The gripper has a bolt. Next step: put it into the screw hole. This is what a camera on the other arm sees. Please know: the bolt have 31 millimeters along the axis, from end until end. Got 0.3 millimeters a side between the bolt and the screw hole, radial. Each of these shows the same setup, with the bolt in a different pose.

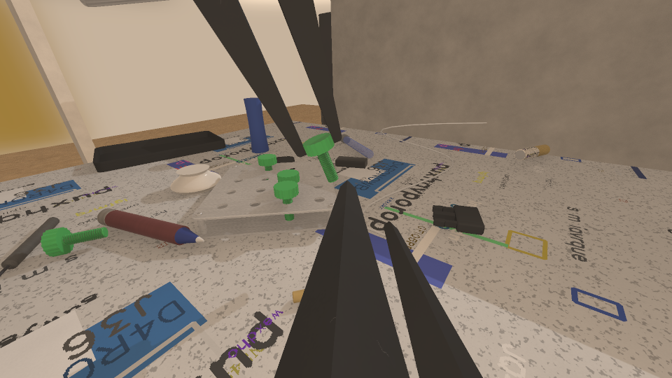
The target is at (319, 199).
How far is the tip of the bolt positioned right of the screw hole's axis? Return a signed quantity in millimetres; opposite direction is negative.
11.1
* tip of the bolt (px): (333, 179)

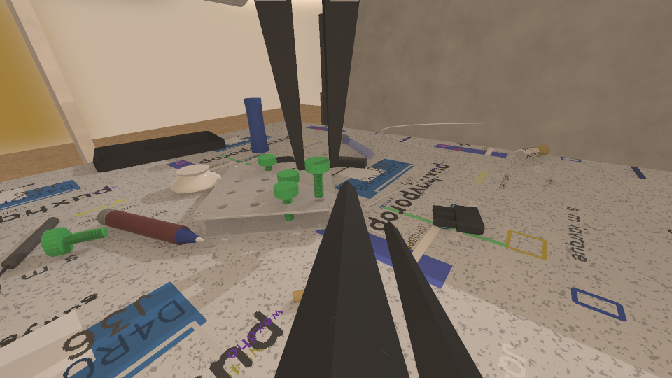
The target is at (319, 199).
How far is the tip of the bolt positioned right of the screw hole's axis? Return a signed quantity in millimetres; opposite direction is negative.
0.0
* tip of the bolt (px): (319, 196)

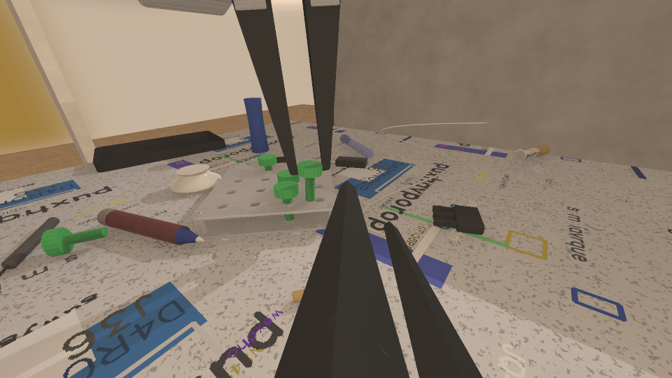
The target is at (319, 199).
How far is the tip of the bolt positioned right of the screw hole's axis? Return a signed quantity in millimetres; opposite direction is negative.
-7.5
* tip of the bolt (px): (310, 199)

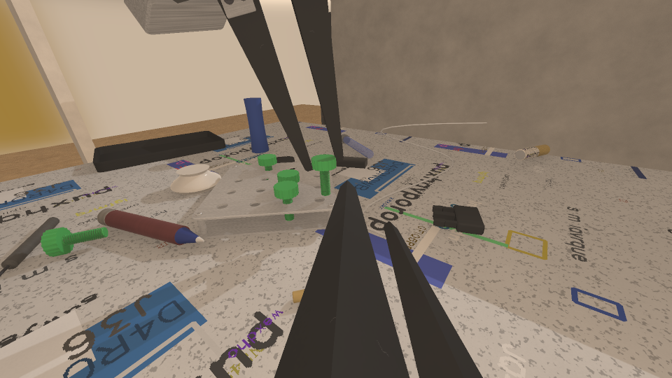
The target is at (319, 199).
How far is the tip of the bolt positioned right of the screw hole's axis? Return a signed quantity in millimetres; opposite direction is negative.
5.4
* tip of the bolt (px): (325, 193)

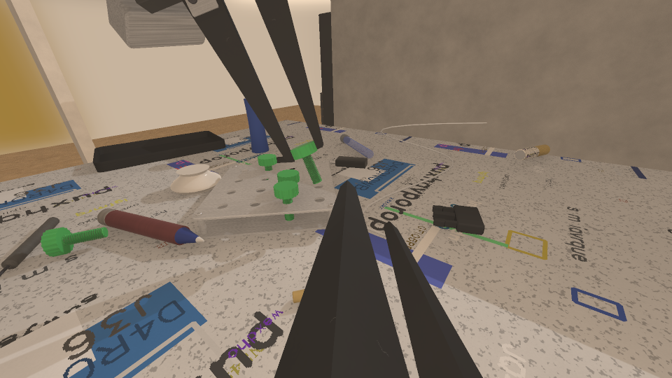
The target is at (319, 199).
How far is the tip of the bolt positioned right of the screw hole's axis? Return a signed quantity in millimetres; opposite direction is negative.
-0.6
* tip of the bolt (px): (317, 182)

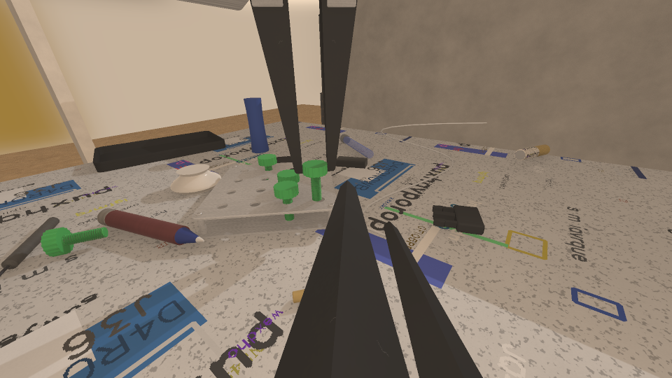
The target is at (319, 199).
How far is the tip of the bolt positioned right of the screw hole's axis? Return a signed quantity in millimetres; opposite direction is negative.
-2.1
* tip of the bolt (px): (316, 199)

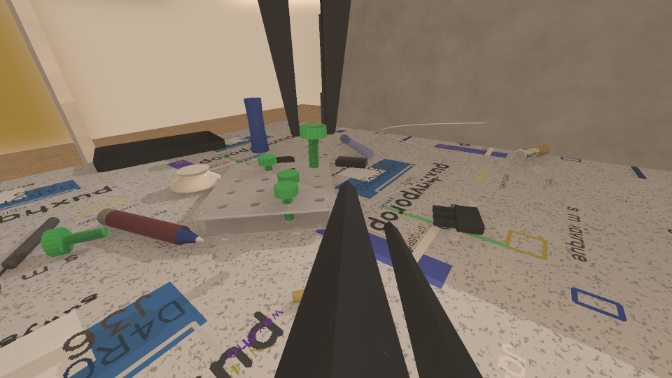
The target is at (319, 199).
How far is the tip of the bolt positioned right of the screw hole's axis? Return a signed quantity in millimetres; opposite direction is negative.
-2.4
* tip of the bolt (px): (314, 166)

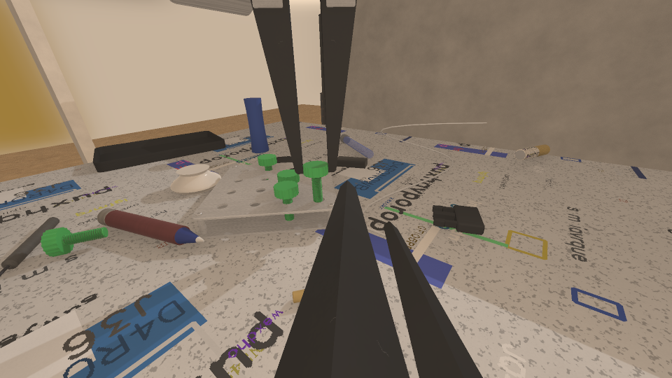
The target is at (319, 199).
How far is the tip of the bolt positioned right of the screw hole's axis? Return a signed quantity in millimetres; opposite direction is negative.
-1.1
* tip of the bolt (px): (318, 200)
